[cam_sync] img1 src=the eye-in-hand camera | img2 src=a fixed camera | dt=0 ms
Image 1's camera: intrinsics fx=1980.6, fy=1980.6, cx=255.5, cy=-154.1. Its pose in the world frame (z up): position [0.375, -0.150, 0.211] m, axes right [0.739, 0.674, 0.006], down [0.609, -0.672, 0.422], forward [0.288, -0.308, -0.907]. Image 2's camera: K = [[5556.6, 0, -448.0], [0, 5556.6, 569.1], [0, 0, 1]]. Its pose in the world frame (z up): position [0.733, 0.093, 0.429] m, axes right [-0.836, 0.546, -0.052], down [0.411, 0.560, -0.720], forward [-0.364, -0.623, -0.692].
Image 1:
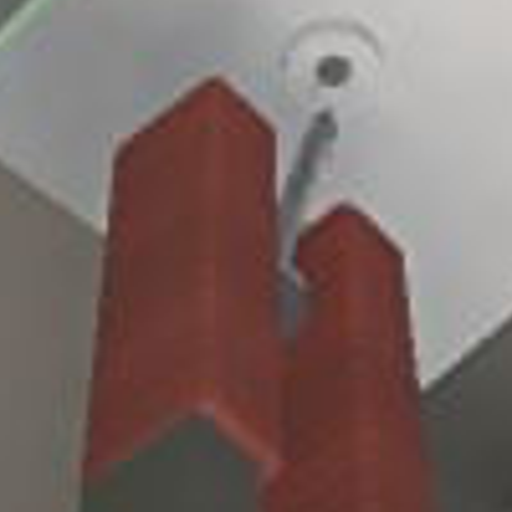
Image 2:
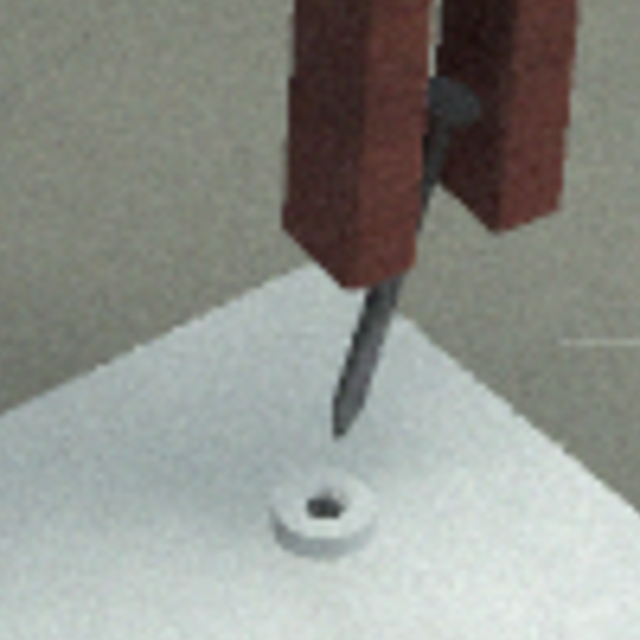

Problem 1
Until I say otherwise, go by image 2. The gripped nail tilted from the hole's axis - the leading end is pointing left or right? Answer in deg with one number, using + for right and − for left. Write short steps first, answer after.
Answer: Leading end at (336, 440)
30 mm back along its center line: (413, 198)
If it were straight, that would be at (350, 216)
The difference has a component of 61.5 px right
At about 10.24 px/mm, that's 61.5 / 10.24 = 6.0 mm
Its rear end leans asin(6.0 / 30) = 12° that way, so its leading end points left
Answer: -12

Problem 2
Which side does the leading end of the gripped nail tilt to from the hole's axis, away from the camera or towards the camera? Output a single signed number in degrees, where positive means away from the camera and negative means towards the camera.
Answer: -9

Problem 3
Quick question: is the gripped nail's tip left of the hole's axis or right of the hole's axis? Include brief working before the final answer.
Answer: Leading end at (336, 440), hole at (323, 502)
Gap along the axis ≈ 8.1 mm
Pushed straight in, it lands at (333, 498)
Its miss has a component of 9.4 px right
Scale that way ≈ 9.79 px/mm
Offset = 9.4 / 9.79 = 1.0 mm
Answer: right
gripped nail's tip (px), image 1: (328, 110)
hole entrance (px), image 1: (333, 75)
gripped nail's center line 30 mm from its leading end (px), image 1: (285, 239)
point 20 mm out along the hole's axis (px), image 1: (342, 185)
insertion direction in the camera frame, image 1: [-0.01, -0.42, 0.91]
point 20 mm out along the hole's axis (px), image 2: (332, 358)
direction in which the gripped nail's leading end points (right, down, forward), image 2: [-0.17, 0.79, 0.60]
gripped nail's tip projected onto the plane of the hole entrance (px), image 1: (325, 68)

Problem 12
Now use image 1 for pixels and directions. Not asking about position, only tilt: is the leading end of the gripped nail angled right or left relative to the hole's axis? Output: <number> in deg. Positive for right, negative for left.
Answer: 9
